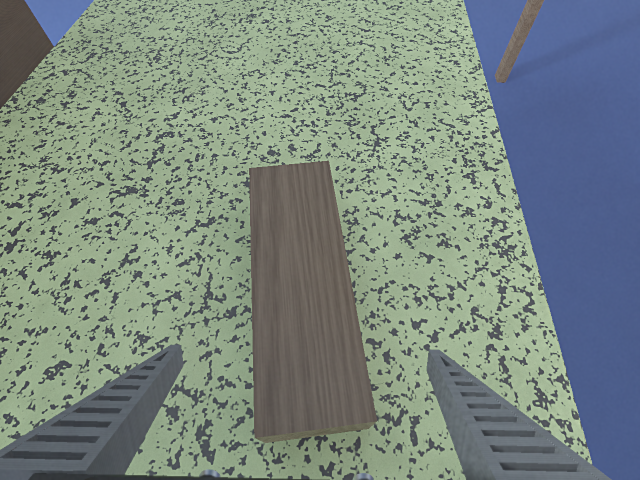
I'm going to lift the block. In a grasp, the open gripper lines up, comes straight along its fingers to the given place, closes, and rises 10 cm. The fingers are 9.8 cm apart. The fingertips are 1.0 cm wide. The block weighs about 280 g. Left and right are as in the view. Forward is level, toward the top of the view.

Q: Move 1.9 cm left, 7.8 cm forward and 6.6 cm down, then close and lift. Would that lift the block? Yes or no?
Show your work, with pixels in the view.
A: Open fingertips: (209, 263) and (355, 265)
Their height above the table: 3.2 cm
Way in: clear.
The fingers overlap it by 1.9 cm from their tips.
Width at the pads: 6.4 cm
Once gripped, the pads press on it about 5° from head-on.
Weight: about 280 g
Center of mass: (301, 282)
The pads can hold that.
Answer: Yes

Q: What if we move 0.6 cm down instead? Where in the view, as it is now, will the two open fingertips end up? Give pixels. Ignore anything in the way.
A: (187, 359) and (423, 363)

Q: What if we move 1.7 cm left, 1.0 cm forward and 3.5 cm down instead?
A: (175, 353) and (372, 357)

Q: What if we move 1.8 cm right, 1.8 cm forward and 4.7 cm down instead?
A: (252, 344) and (435, 347)

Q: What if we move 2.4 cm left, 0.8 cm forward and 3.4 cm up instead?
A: (81, 302) and (375, 307)

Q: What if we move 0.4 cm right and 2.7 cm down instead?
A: (209, 370) and (421, 374)

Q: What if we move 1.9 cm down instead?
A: (196, 366) and (416, 370)

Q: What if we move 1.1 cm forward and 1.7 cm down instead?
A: (199, 341) and (414, 345)

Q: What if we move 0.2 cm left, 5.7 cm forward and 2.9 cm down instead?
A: (217, 264) and (394, 266)
